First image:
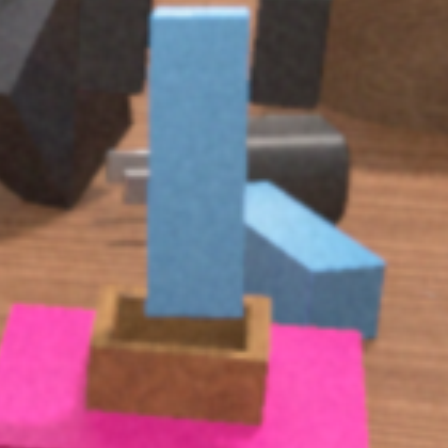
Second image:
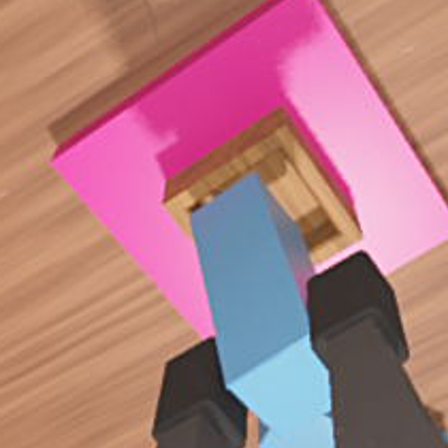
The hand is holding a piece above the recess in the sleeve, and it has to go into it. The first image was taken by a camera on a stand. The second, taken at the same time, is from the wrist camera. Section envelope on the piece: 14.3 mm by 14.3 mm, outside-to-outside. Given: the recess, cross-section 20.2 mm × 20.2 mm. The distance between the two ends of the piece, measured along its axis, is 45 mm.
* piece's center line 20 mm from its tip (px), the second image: (263, 284)
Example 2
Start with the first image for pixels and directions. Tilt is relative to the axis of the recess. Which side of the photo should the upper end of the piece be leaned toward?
The right.
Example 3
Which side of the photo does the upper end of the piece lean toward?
The left.
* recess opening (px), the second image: (264, 222)
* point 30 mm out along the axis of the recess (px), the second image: (271, 307)
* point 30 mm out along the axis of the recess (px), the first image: (197, 137)
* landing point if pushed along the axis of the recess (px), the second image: (243, 210)
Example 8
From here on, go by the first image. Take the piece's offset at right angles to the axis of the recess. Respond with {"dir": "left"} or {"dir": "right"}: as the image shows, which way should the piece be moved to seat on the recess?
{"dir": "left"}
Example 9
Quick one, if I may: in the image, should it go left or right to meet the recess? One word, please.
left
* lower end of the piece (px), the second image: (243, 220)
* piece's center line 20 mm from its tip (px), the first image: (197, 180)
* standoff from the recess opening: 3.8 mm
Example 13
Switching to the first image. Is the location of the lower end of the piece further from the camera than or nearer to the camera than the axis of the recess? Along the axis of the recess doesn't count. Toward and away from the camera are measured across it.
nearer
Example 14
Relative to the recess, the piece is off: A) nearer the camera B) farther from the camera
A
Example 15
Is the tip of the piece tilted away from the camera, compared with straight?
No
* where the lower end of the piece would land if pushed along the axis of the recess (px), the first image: (193, 331)
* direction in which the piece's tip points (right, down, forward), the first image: [0.03, 0.98, 0.22]
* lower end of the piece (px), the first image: (195, 308)
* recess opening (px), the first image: (181, 320)
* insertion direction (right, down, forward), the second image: [-0.05, -0.51, 0.86]
